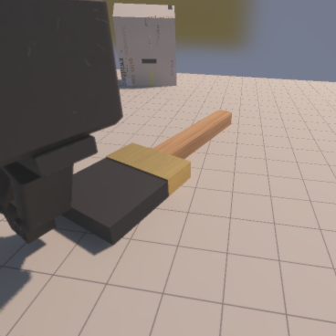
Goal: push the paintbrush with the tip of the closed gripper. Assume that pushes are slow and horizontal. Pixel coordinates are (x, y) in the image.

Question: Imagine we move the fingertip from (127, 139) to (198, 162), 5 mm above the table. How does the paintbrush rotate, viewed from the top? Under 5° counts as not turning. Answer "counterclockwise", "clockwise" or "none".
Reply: clockwise
